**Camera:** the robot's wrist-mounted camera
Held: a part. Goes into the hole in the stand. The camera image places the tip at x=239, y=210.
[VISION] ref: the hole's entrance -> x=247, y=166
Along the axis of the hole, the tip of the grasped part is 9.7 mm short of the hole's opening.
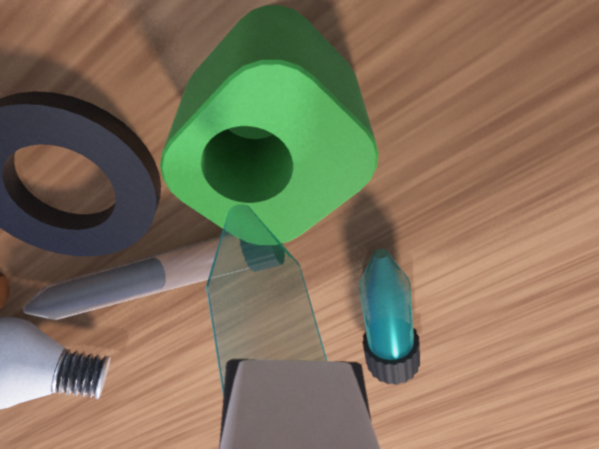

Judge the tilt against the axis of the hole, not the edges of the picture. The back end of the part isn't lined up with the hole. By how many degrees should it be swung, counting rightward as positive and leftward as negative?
-15°
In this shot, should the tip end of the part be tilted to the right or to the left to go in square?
It should be tilted to the right.
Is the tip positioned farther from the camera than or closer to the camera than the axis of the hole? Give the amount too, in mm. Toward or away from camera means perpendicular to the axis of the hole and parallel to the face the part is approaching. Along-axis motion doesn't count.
4.3 mm farther
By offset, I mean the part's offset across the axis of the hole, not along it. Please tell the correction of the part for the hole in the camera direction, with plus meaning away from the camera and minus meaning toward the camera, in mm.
-4.3 mm
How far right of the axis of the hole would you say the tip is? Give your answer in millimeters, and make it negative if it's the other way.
-0.7
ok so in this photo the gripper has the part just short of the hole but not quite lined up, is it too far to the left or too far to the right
too far to the left
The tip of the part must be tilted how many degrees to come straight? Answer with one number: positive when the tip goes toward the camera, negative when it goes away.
-14°
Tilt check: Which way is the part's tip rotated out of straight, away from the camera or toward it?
The tip is rotated 14° toward the camera.
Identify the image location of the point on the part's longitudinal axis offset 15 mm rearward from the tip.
x=253, y=275
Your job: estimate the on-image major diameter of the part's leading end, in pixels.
22
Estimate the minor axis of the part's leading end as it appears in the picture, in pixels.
13
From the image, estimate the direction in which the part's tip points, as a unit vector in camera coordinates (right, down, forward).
[-0.24, -0.81, 0.53]
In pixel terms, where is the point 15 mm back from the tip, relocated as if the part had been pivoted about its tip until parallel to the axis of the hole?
x=233, y=264
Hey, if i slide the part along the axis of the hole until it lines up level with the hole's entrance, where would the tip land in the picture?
x=242, y=182
